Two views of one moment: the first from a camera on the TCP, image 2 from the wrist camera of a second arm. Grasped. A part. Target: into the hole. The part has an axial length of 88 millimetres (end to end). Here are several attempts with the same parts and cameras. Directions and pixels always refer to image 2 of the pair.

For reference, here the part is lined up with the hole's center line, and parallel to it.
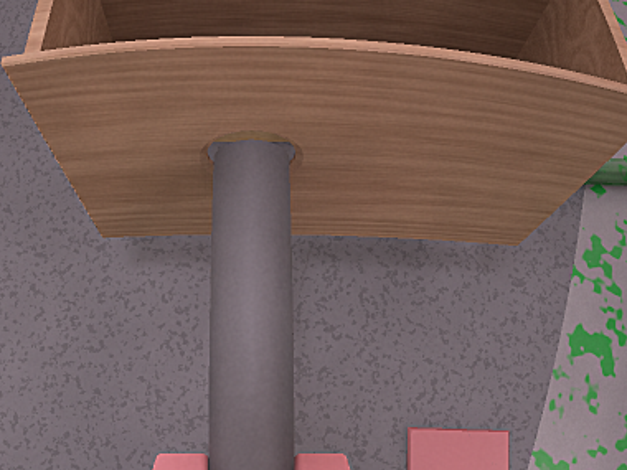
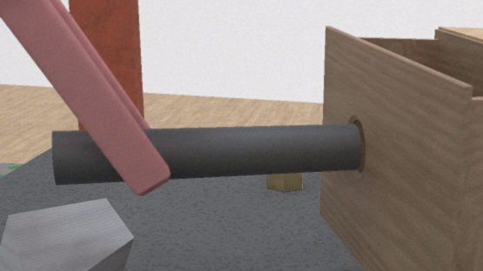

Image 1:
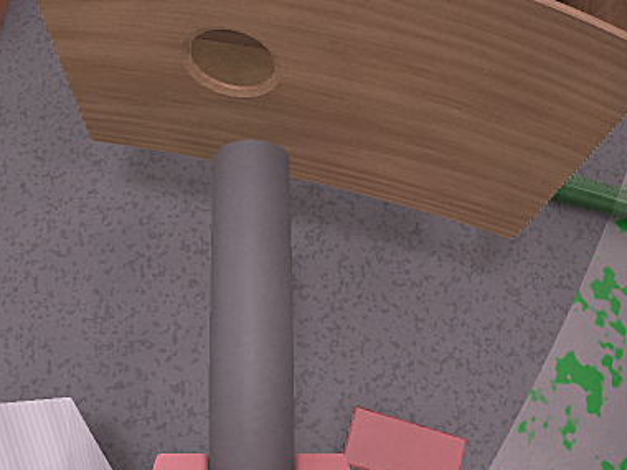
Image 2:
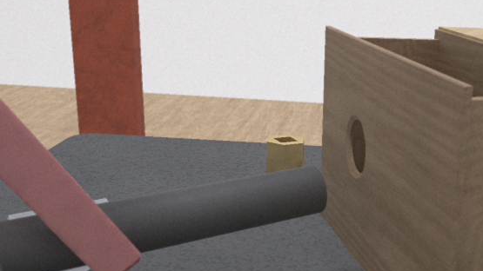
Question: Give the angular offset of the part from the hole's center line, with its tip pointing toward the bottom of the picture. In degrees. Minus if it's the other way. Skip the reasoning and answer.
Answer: -7
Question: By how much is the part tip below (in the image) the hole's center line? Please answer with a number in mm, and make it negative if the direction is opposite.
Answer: 13.0
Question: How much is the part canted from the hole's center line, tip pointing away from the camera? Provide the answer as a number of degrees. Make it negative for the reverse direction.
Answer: 13
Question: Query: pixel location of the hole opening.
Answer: (355, 146)

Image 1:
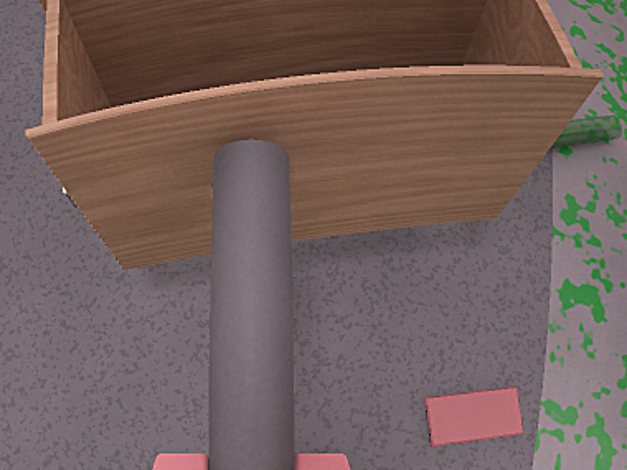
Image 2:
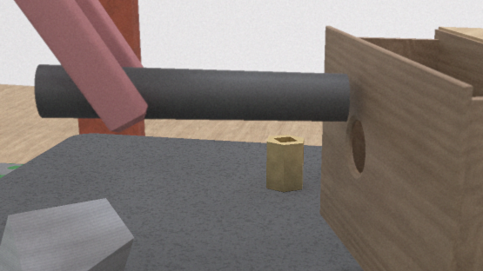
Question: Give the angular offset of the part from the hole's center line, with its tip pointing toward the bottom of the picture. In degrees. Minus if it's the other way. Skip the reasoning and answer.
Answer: 2
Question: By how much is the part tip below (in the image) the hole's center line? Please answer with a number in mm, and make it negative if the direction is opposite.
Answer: -16.0
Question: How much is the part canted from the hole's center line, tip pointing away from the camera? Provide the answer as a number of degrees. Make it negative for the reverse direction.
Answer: -8
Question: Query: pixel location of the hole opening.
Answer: (355, 146)
